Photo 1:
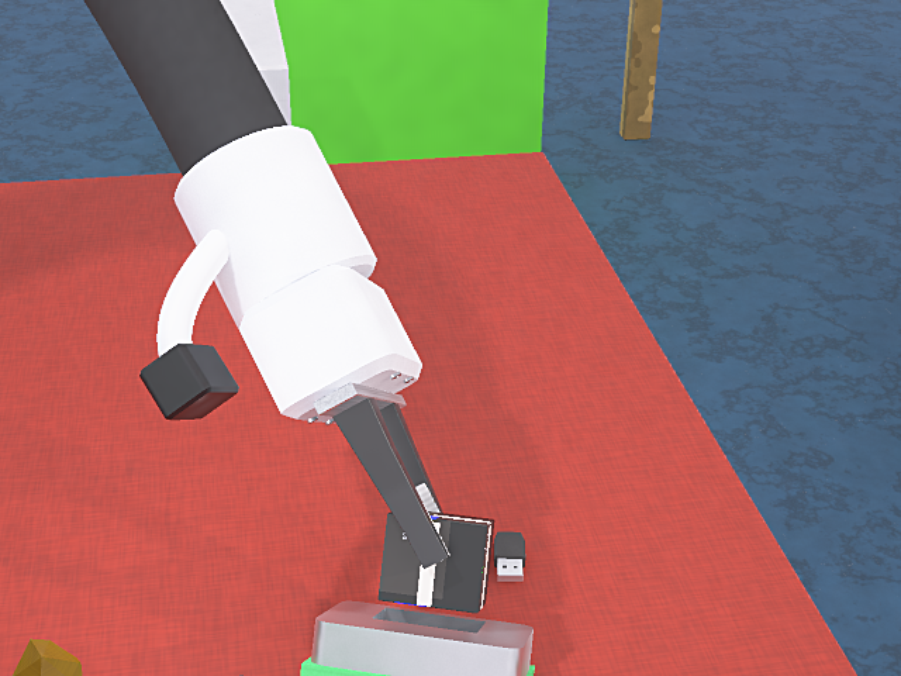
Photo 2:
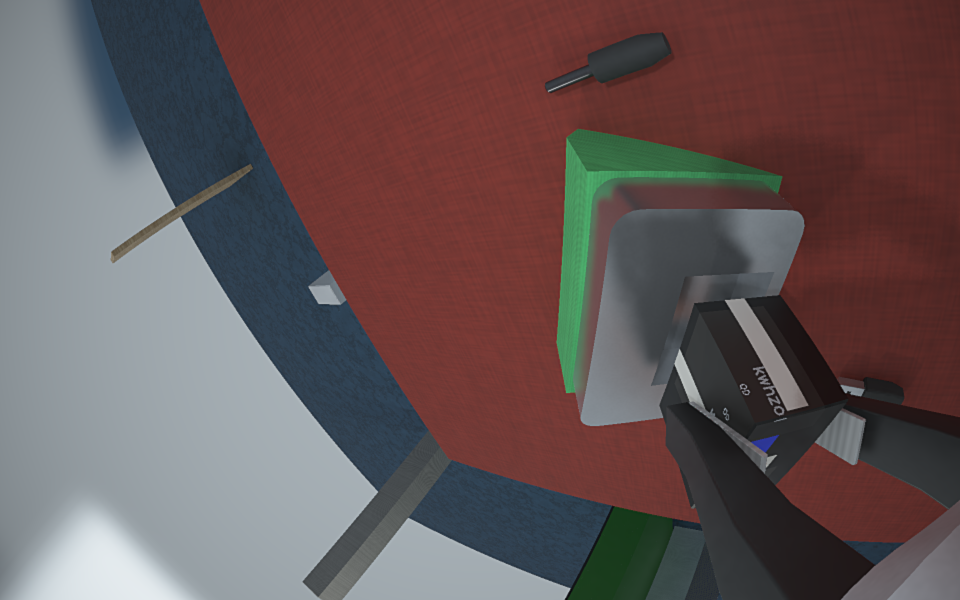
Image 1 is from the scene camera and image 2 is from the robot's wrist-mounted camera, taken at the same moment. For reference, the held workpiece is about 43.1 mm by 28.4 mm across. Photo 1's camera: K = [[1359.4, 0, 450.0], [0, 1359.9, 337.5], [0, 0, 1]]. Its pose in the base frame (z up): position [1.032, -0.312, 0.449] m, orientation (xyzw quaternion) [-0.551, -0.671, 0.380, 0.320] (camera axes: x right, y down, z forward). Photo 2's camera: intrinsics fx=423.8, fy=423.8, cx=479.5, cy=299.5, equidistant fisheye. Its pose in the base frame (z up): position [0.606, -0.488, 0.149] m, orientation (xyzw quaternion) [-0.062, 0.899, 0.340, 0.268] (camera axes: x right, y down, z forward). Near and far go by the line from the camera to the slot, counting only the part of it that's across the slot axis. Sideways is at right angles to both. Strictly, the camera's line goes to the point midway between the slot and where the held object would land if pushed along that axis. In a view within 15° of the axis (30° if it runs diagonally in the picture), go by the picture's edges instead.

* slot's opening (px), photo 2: (710, 333)
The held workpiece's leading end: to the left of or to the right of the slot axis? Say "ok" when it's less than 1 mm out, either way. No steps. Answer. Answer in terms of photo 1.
ok
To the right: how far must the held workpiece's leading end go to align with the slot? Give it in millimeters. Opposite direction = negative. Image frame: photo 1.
0
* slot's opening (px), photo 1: (429, 620)
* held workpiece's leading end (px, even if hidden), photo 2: (717, 353)
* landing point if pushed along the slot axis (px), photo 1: (430, 620)
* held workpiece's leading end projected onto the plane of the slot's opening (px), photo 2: (707, 335)
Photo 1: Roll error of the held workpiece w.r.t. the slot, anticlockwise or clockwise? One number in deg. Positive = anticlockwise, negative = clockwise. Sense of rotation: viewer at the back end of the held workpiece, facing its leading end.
0.8
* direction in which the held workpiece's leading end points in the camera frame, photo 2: [-0.02, -0.64, 0.77]
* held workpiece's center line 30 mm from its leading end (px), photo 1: (440, 533)
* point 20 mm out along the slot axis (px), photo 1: (435, 573)
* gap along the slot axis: 8 mm
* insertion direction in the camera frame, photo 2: [-0.02, -0.65, 0.76]
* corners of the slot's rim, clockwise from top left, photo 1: (371, 618), (385, 607), (486, 621), (476, 633)
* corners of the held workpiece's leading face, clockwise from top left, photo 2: (694, 303), (777, 295), (732, 391), (660, 402)
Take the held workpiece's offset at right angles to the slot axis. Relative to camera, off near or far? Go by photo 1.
Near
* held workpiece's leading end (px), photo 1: (432, 602)
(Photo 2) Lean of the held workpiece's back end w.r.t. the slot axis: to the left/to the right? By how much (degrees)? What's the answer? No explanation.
right, 0.1°
